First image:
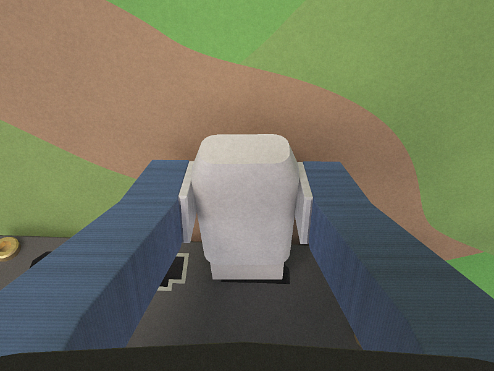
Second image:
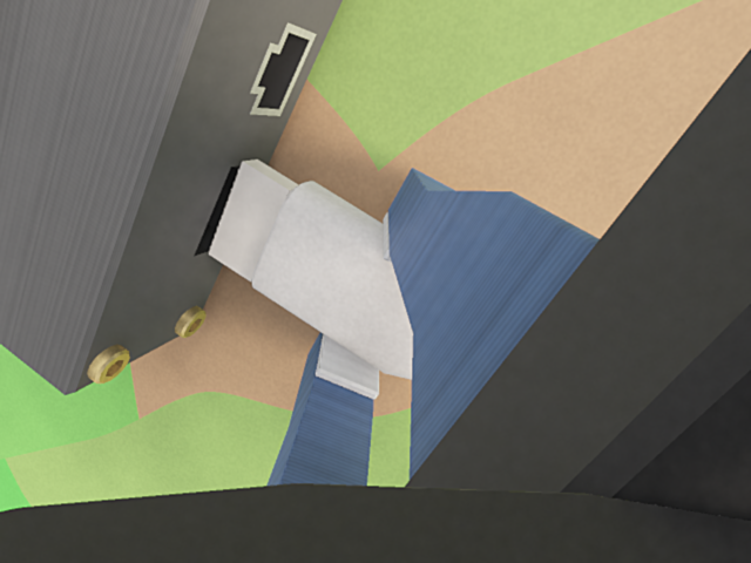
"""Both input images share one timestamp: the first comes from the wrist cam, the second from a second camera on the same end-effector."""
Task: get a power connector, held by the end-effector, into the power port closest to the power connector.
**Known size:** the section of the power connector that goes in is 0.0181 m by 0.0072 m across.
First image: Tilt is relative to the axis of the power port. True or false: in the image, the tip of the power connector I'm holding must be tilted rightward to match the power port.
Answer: False

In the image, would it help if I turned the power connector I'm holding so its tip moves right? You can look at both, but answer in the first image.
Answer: No

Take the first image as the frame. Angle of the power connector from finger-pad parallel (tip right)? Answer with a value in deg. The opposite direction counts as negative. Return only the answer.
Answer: 1

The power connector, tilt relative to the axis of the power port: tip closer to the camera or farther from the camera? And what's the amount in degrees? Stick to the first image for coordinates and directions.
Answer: 1° closer

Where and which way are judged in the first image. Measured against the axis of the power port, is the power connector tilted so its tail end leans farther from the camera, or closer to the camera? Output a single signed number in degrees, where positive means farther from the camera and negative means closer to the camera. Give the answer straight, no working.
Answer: 1

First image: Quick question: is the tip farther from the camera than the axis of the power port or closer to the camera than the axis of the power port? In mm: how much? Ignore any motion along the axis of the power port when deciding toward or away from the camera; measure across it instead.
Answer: 0.4 mm closer

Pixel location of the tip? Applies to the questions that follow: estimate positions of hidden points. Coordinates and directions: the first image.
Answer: (247, 267)

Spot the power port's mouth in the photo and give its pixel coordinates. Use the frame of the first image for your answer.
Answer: (255, 270)

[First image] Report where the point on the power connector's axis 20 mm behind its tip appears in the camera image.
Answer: (246, 222)

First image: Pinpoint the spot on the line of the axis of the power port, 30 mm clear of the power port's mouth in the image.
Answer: (262, 201)

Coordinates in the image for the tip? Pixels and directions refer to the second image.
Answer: (236, 205)

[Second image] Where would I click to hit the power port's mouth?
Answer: (224, 210)

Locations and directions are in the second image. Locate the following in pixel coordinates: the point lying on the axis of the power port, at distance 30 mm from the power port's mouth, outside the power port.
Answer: (362, 308)

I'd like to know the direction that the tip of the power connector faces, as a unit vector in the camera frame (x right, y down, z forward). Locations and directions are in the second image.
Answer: [-0.84, -0.53, 0.11]

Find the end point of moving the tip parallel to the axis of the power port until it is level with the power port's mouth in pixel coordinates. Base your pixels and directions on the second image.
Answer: (228, 200)

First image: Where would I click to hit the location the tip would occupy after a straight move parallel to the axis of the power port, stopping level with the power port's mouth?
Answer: (247, 270)
